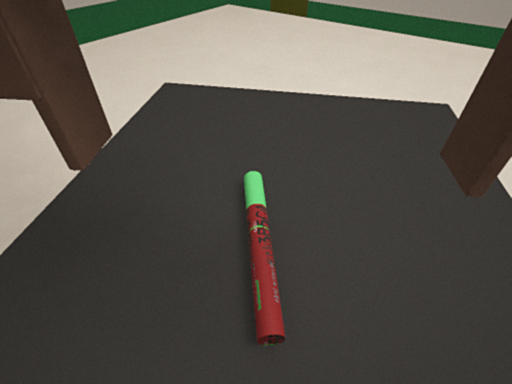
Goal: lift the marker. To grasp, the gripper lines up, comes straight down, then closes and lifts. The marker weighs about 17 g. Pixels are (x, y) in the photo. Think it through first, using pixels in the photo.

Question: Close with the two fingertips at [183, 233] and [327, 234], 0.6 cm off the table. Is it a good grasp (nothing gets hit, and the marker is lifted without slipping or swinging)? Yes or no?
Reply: Way in: clear.
The fingers overlap it by 1.1 cm from their tips.
Width at the pads: 1.7 cm
Once gripped, the pads press on it head-on.
Weight: about 17 g
Center of mass: [259, 239], 0.7 cm horizontally from the middle of where it's gripped
The pads can hold that.
Answer: Yes
